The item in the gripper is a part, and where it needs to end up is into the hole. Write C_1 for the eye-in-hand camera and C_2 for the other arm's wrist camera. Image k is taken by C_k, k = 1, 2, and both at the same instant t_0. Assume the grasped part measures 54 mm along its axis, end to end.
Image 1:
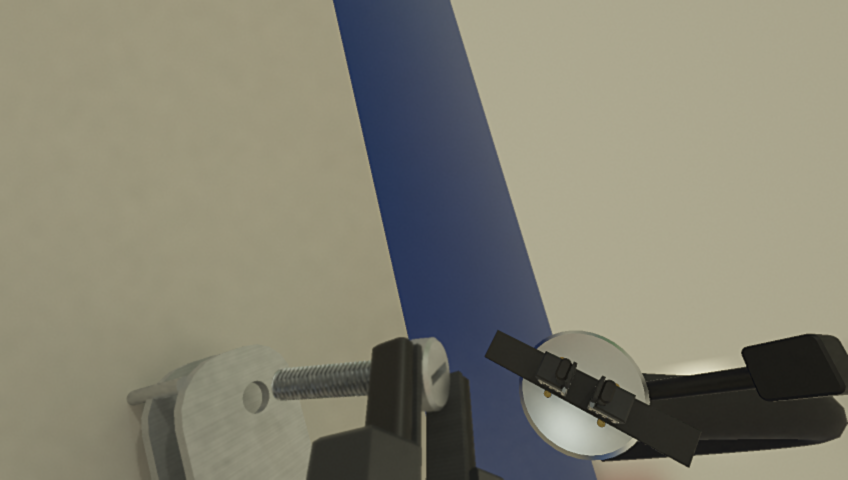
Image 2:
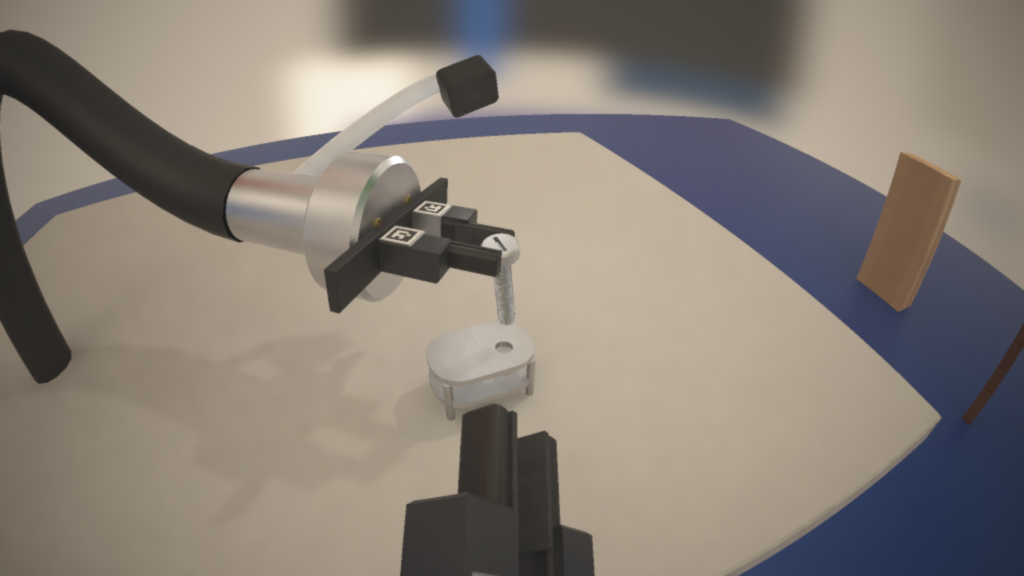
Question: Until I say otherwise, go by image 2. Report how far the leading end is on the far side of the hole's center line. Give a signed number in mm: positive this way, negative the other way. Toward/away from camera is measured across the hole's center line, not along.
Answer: 4.3
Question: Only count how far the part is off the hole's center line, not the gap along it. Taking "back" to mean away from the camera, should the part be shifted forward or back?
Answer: forward
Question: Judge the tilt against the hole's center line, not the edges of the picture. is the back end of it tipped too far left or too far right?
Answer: left
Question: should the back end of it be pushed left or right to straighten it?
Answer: right
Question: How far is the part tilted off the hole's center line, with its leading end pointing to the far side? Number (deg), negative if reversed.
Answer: 9
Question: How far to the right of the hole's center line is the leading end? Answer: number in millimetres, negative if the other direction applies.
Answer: 1.4
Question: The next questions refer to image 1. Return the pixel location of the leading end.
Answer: (281, 384)
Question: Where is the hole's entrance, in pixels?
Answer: (256, 396)
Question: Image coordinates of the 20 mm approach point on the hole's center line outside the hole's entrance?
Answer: (297, 388)
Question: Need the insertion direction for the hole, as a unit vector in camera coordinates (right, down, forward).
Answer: [-0.85, 0.31, 0.43]
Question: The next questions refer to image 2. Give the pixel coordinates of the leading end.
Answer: (506, 319)
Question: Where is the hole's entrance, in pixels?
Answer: (503, 347)
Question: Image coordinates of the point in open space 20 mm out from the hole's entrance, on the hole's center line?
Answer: (504, 320)
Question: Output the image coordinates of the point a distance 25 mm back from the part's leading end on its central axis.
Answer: (503, 287)
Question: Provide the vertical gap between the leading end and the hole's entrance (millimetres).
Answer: 17.2 mm
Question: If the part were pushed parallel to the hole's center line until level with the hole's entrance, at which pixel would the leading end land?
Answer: (506, 342)
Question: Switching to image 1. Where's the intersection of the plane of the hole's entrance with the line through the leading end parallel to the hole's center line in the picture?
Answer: (246, 391)
